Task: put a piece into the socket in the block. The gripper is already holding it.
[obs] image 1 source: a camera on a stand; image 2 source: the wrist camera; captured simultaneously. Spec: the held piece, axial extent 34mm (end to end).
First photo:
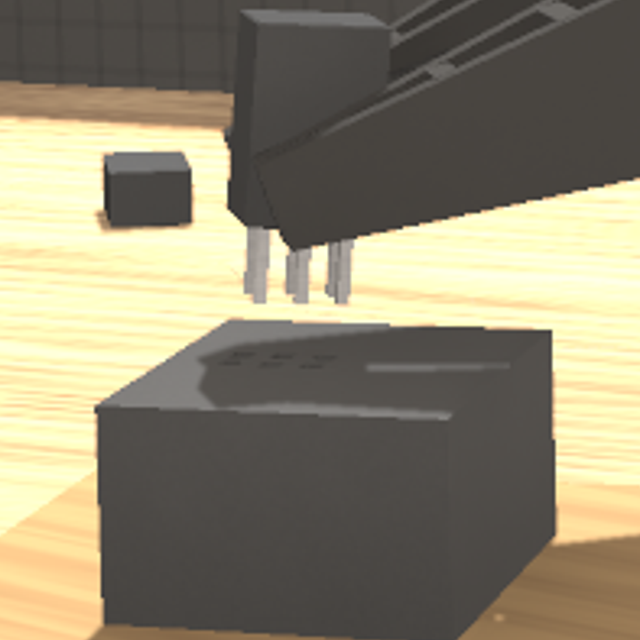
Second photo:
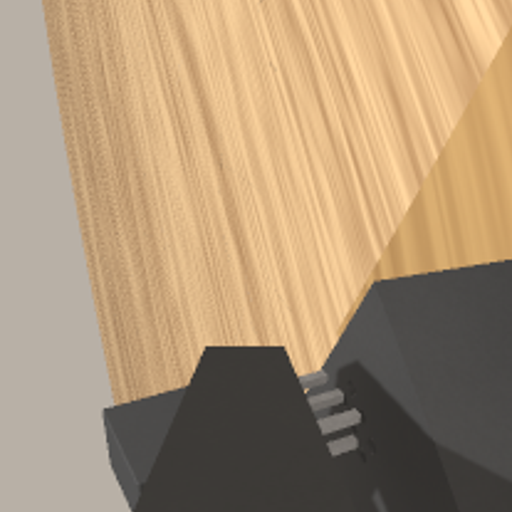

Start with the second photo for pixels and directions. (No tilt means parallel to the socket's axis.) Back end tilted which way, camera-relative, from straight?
Toward the camera.
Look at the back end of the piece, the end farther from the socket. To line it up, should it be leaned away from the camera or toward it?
Away
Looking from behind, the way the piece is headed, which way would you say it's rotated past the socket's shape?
Counterclockwise.
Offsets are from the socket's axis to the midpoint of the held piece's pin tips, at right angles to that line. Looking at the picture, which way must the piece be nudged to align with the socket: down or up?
Down
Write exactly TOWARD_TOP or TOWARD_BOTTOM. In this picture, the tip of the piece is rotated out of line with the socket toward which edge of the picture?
TOWARD_TOP
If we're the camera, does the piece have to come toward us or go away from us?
away from us
